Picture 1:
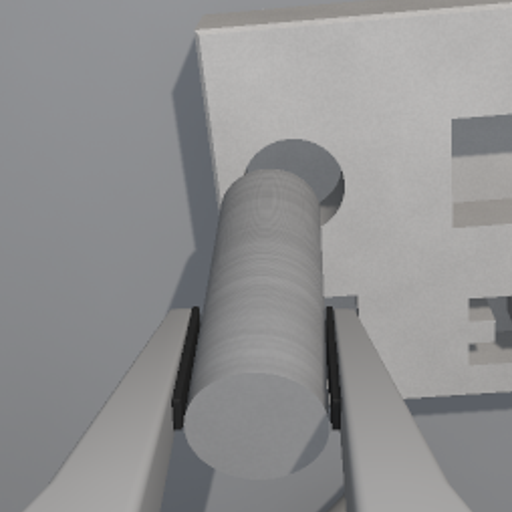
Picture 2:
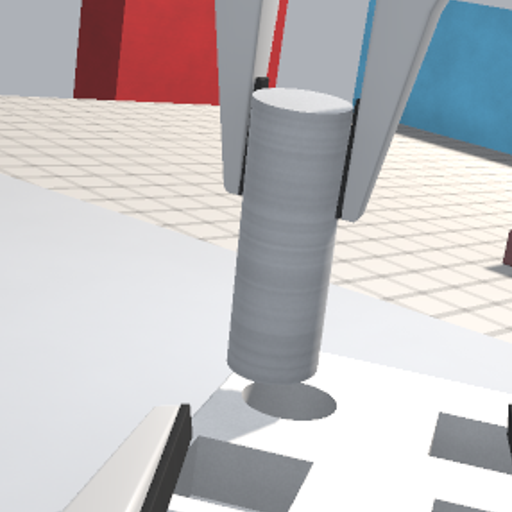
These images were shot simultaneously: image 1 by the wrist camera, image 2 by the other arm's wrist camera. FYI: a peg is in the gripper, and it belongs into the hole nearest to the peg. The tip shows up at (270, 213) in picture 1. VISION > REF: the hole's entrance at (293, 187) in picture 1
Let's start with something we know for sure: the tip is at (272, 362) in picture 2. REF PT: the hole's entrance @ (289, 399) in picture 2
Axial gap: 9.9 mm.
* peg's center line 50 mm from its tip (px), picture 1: (261, 350)
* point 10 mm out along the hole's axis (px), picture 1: (293, 203)
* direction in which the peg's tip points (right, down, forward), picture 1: [0.01, -0.49, 0.87]
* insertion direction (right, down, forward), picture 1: [0.01, -0.39, 0.92]
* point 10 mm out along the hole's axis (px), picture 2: (295, 364)
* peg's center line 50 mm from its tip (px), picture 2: (294, 179)
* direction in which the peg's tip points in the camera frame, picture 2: [-0.15, 0.92, 0.37]
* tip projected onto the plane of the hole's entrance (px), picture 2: (267, 397)
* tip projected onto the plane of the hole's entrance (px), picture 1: (271, 197)
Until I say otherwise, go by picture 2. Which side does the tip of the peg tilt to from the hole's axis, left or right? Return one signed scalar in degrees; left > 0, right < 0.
-2
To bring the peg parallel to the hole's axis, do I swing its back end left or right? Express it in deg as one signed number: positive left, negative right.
-2
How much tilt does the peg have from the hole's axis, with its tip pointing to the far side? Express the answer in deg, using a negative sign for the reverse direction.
6
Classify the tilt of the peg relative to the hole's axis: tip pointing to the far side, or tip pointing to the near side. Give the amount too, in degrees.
far side, 6 degrees
